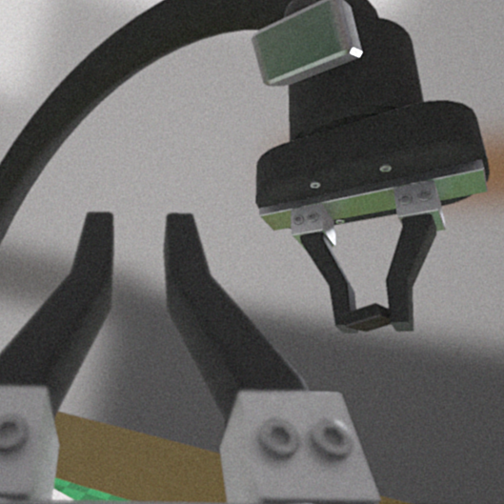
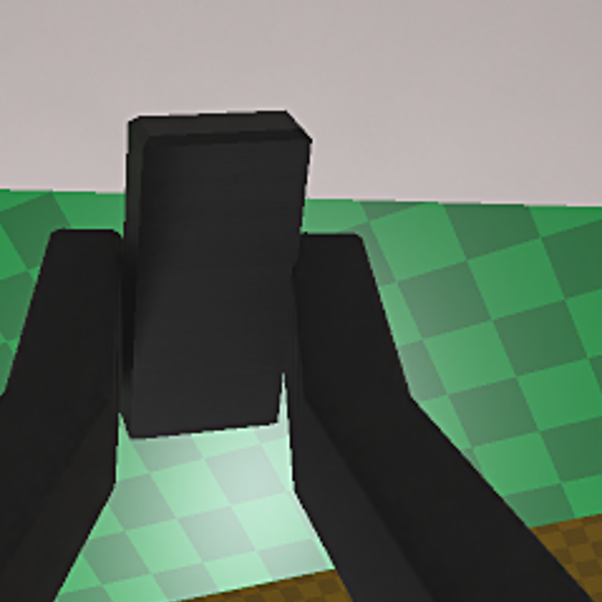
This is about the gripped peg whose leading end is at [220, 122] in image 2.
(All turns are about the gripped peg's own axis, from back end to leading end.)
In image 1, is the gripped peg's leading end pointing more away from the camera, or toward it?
toward
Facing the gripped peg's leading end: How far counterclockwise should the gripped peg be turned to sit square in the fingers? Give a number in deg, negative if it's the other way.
-15
